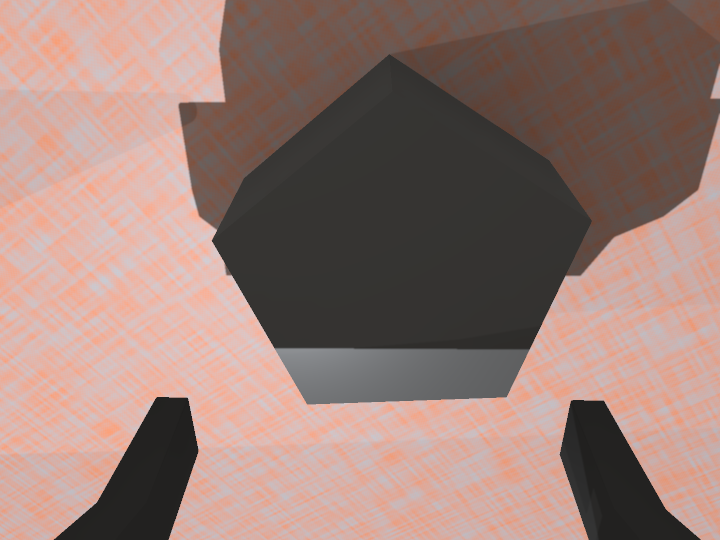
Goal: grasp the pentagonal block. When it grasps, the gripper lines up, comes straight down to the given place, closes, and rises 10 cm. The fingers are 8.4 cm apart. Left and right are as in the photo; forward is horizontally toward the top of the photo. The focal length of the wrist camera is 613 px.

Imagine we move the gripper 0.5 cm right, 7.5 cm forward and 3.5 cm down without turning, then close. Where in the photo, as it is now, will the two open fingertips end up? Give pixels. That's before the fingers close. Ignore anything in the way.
[213, 55] and [605, 52]

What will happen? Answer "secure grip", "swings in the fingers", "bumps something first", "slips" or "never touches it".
slips
